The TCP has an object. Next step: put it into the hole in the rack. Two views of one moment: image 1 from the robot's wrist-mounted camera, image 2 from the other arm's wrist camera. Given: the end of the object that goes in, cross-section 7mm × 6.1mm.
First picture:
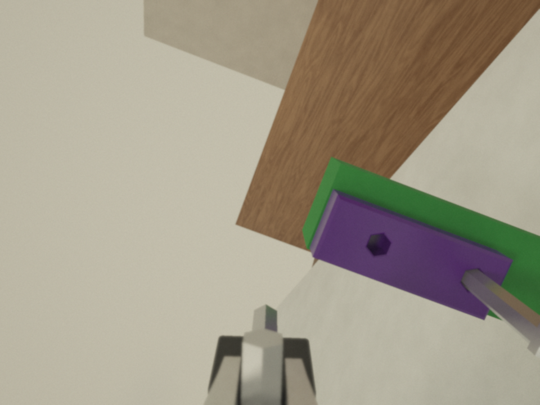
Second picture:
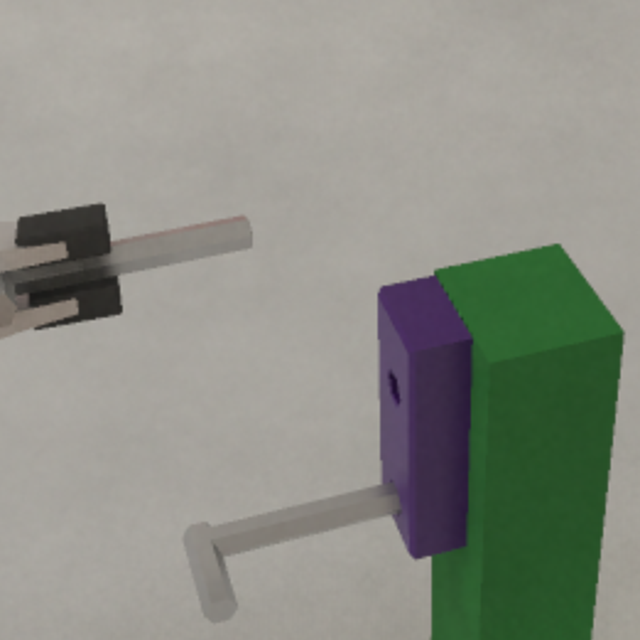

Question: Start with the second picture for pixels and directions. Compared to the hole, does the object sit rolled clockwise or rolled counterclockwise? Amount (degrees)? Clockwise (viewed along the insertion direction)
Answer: counterclockwise, 19°
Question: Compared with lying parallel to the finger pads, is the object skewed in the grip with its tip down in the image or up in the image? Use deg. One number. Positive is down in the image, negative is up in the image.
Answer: 0
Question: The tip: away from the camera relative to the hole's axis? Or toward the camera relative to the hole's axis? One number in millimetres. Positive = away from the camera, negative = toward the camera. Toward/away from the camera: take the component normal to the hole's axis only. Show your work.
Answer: The second picture: tip at (249, 231), hole at (393, 387)
The first picture: tip at (265, 316), hole at (379, 245)
Let g be the gap along the axis, d the offset away from the second picture's camera, and s the offset downward in the second picture
s ≈ -36.7 mm
In the second picture it looks 21.2 mm out along the axis: 0.97 g + 0.23 d + 0.02 s = 21.2
In the first picture it looks -3.7 mm out along the axis: 0.32 g + 0.88 d + 0.34 s = -3.7
Solving: g = 22.2 mm, d = 1.9 mm
Answer: +1.9
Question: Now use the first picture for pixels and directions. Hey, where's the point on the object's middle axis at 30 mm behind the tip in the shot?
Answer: (262, 374)
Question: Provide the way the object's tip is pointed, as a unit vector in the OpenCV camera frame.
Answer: [0.01, -0.17, 0.99]
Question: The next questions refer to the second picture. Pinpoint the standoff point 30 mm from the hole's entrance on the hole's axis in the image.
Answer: (249, 421)
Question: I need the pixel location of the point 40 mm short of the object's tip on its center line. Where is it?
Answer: (50, 271)
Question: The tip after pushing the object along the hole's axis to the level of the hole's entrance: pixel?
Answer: (353, 210)
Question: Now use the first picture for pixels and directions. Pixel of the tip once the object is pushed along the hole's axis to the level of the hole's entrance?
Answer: (266, 287)
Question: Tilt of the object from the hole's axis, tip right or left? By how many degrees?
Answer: 0°
